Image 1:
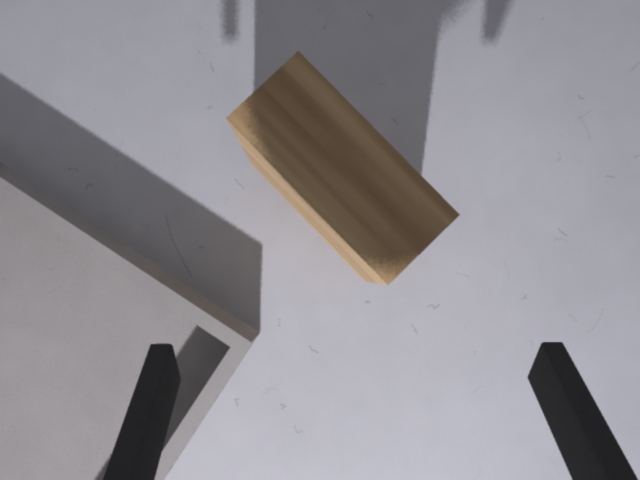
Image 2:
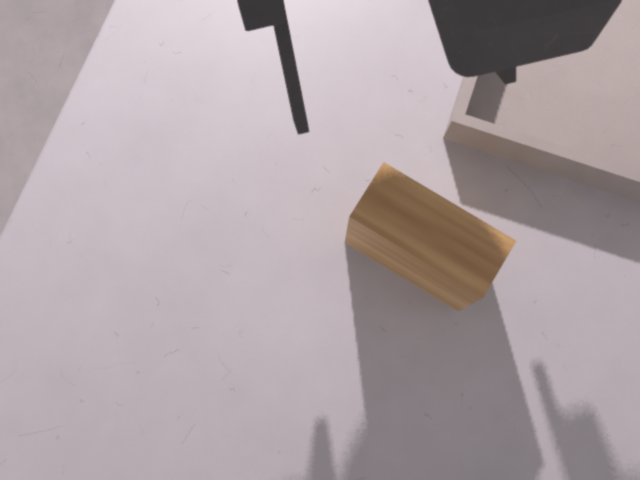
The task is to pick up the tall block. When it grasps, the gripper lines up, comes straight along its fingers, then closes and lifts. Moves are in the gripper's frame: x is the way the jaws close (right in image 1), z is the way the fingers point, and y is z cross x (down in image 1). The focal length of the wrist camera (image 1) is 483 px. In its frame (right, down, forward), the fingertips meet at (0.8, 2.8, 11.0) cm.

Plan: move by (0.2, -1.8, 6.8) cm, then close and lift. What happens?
It's held firmly, and lifts cleanly.

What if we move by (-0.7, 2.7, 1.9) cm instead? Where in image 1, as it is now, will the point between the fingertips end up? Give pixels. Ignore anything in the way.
(322, 370)

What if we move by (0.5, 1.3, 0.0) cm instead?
(372, 395)

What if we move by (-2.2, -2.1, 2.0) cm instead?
(259, 235)

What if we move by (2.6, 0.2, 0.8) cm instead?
(461, 340)

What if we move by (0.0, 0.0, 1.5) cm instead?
(351, 312)

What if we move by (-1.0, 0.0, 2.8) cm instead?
(313, 279)
